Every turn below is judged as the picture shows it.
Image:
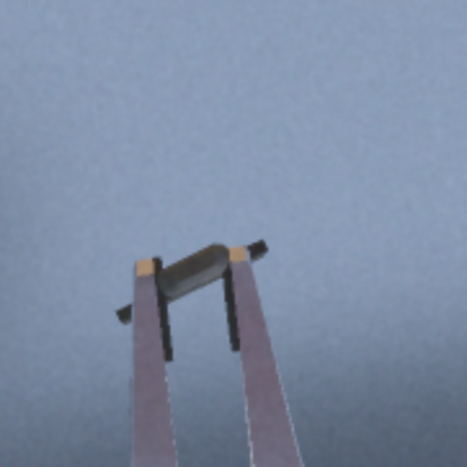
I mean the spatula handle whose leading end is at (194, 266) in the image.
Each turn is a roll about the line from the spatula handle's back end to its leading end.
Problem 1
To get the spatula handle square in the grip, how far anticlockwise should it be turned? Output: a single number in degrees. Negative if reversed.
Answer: -18

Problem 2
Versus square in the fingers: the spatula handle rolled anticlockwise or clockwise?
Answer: Anticlockwise
